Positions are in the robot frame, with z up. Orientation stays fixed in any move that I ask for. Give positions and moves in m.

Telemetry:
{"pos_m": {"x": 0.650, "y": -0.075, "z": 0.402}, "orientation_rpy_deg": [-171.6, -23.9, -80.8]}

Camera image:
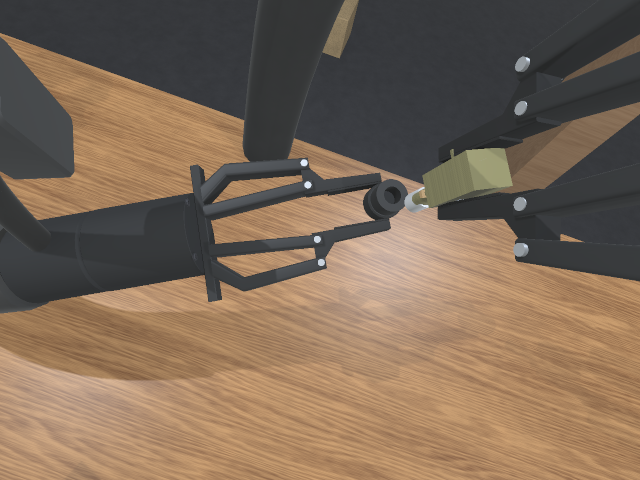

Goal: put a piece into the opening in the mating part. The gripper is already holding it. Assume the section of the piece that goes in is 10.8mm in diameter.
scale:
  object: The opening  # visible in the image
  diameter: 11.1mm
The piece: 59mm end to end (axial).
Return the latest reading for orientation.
[-171.6, -23.9, -80.8]
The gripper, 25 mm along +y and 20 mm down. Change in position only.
{"x": 0.000, "y": 0.025, "z": -0.020}
